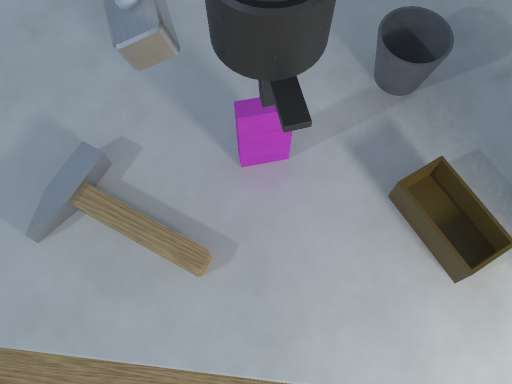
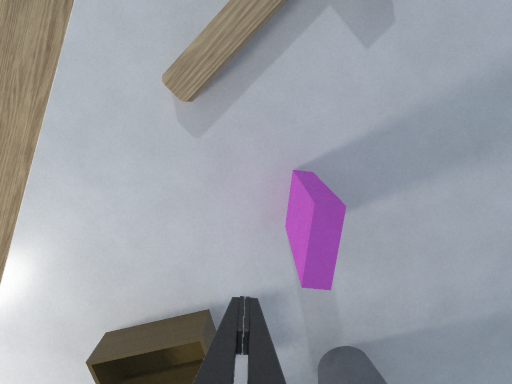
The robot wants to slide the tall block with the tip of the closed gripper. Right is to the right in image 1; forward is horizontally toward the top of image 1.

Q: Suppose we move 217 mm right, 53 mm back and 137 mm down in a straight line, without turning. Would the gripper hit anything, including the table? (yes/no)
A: no
